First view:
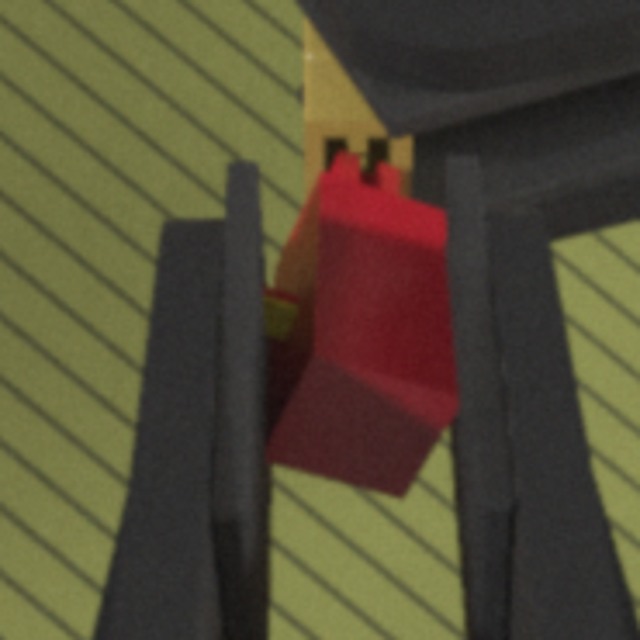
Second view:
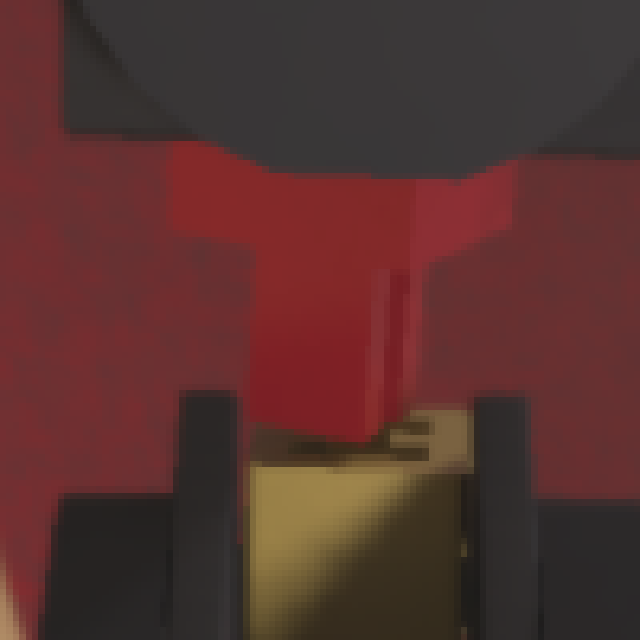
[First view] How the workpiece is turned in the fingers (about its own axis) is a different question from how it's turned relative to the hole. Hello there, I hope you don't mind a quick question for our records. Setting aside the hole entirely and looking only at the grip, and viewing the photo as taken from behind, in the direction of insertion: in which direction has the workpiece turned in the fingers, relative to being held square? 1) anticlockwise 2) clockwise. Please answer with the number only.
2

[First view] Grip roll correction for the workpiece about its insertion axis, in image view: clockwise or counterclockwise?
counterclockwise

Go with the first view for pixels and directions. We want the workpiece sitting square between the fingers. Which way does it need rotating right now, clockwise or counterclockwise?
It needs rotating counterclockwise, by 23°.

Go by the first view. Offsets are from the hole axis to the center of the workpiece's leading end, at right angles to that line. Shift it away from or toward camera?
Toward

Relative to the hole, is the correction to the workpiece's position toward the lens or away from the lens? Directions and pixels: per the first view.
Toward the lens

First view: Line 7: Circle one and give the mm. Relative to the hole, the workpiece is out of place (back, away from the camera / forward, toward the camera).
Back, away from the camera, 1.3 mm

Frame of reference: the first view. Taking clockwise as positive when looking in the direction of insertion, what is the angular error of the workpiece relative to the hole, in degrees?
22°

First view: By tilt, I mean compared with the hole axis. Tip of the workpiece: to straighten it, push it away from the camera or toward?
Toward

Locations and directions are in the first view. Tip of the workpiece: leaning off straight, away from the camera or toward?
Away

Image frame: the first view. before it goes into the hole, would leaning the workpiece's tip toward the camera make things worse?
no
